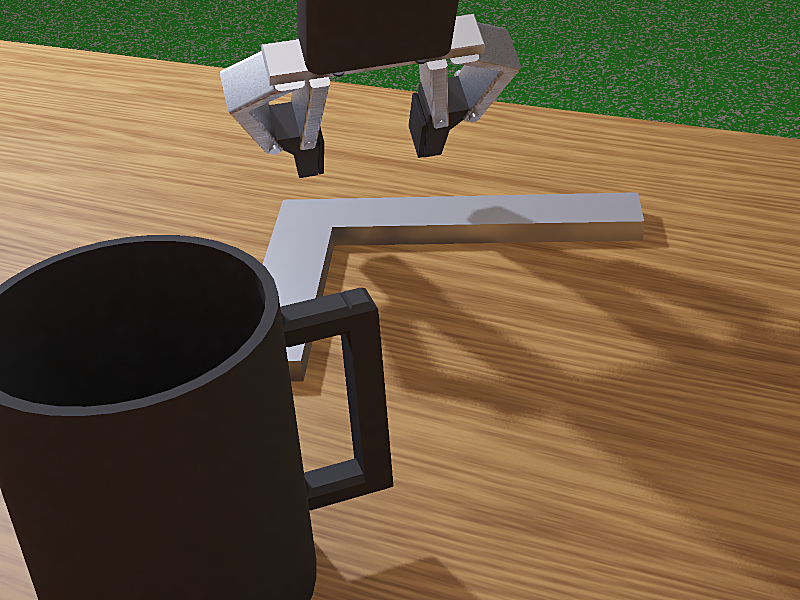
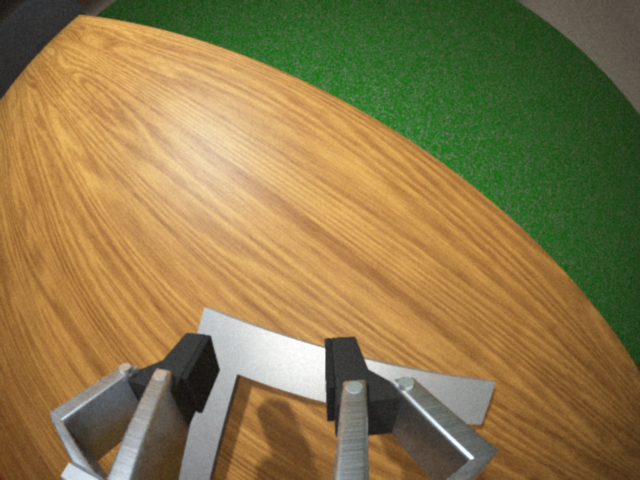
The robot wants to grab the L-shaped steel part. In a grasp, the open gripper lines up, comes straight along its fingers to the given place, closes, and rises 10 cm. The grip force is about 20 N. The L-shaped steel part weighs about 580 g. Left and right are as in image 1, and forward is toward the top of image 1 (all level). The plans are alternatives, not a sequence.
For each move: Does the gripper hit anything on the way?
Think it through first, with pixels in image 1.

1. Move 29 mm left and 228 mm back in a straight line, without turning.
Path of the gripper's tip: [366, 149] to [250, 498]
Height above the table: 38 mm to 38 mm
After 130 mm, the body of the gripper hits the mug at [174, 248].
Answer: Yes.

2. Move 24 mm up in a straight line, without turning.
Path of the gripper's tip: [366, 149] to [362, 101]
Height above the table: 38 mm to 62 mm
Nothing is in the way.
Answer: No.

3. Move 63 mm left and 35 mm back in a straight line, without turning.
Path of the gripper's tip: [366, 149] to [220, 192]
Height above the table: 38 mm to 38 mm
Nothing is in the way.
Answer: No.
